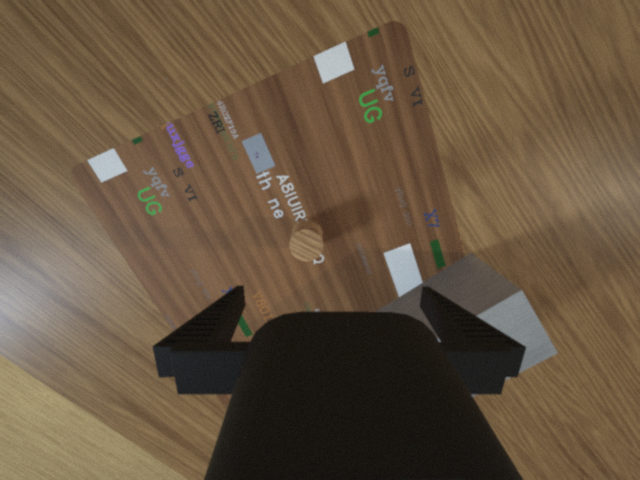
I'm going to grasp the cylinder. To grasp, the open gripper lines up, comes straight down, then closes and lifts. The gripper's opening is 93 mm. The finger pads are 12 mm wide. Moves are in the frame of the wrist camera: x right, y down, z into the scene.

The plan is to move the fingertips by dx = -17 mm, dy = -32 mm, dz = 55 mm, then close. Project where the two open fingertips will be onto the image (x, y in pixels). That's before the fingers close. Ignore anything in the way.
(240, 236) and (370, 237)

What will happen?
It's held firmly, and lifts cleanly.

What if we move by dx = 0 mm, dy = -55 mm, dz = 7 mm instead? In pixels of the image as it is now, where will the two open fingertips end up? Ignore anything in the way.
(248, 192) and (416, 194)

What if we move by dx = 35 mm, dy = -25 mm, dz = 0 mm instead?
(311, 248) and (487, 250)

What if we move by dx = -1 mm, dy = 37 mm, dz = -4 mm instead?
(240, 369) and (421, 369)

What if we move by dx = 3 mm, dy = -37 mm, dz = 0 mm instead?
(249, 225) and (426, 226)

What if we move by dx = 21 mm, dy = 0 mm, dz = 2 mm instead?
(285, 295) and (459, 295)

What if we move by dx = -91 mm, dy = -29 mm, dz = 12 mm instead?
(88, 241) and (253, 242)

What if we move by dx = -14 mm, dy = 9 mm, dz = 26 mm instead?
(232, 303) and (383, 303)

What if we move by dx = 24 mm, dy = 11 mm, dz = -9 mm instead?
(288, 321) and (475, 322)
